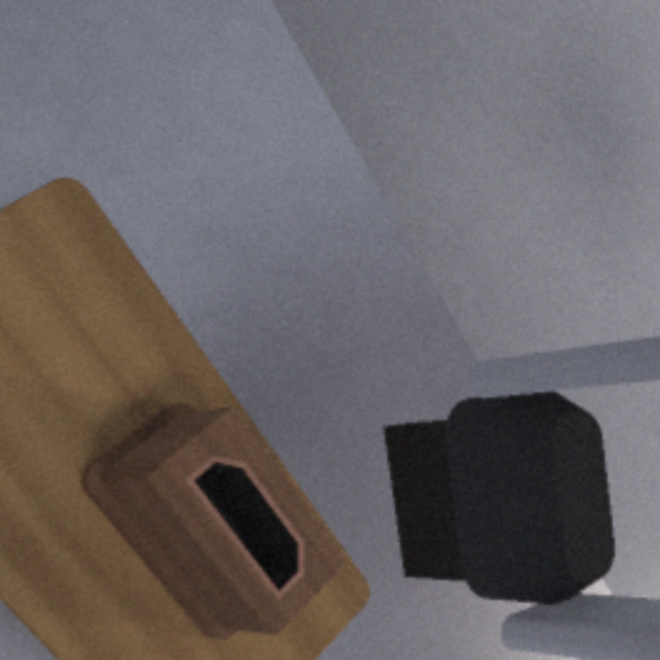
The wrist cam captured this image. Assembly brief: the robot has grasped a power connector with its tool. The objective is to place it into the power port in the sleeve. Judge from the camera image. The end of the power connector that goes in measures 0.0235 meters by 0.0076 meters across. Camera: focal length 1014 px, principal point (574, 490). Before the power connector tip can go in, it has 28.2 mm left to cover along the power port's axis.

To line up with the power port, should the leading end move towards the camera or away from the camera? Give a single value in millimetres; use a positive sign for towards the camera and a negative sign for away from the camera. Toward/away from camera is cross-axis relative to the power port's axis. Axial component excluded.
11
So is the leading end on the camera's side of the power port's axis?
No
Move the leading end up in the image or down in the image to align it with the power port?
Down
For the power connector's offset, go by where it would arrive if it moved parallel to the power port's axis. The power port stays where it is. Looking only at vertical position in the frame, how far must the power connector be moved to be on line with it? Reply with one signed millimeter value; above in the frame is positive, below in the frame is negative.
-3 mm
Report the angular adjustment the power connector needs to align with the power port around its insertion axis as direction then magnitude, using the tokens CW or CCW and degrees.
CCW 29
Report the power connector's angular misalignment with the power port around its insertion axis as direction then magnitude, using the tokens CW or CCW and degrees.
CW 29
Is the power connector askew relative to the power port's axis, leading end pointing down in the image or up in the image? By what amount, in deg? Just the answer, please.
Up, 1°
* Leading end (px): (411, 498)
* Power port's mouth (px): (254, 522)
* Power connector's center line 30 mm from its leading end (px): (552, 497)
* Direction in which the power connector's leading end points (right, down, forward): [-0.75, 0.01, 0.66]
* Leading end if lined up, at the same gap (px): (354, 520)
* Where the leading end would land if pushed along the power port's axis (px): (310, 501)
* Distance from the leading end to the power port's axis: 11 mm
